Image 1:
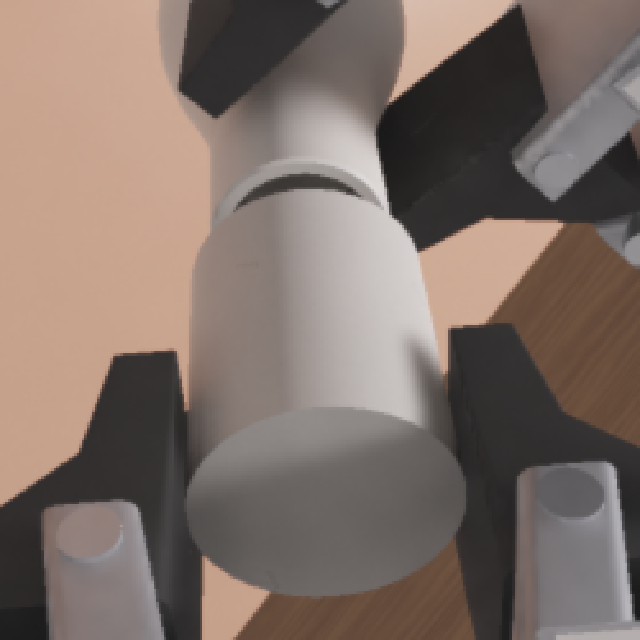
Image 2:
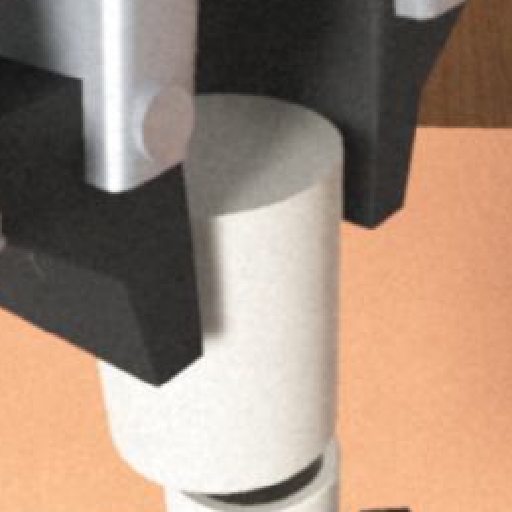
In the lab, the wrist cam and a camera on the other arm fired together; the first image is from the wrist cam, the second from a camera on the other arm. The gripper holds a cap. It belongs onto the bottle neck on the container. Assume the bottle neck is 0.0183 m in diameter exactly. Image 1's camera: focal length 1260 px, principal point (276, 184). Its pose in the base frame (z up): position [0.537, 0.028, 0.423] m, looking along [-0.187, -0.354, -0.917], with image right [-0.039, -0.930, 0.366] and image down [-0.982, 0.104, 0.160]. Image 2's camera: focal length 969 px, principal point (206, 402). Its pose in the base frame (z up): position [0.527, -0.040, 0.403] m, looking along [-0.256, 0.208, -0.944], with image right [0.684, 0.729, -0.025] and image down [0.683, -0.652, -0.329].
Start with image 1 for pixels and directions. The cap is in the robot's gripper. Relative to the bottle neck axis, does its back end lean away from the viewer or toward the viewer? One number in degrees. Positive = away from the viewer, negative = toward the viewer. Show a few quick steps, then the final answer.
Leading end at (305, 281)
20 mm back along its center line: (319, 426)
If it were straight, that would be at (319, 426)
The difference has a component of 0.7 px away from the viewer
At about 8.15 px/mm, that's 0.7 / 8.15 = 0.1 mm
Its back end leans asin(0.1 / 20) = 0° that way
=> 0
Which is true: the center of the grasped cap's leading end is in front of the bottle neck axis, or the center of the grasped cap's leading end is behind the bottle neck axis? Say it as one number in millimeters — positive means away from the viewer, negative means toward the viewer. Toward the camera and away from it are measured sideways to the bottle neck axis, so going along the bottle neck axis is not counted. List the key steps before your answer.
Image 1: leading end at (305, 281), bottle neck at (301, 234)
Image 2: leading end at (223, 415), bottle neck at (250, 452)
Let g be the gap along the axis, d the offset away from image 1's camera, and s the offset to the right in image 1
s ≈ 0.0 mm
In image 1 it looks 4.7 mm out along the axis: 0.6 g + 0.8 d = 4.7
In image 2 it looks -2.5 mm across the axis (right is positive): -0.76 d - 0.65 s = -2.5
Solving: g = 3.4 mm, d = 3.3 mm
=> +3.3
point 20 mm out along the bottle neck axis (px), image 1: (313, 371)
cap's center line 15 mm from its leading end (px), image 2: (213, 292)
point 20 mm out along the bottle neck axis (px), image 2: (241, 289)
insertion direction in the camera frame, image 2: [0.07, 0.76, 0.64]
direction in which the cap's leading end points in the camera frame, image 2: [0.07, 0.77, 0.64]
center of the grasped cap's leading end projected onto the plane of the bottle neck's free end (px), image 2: (225, 440)
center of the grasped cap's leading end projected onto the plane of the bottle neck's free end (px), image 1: (303, 259)
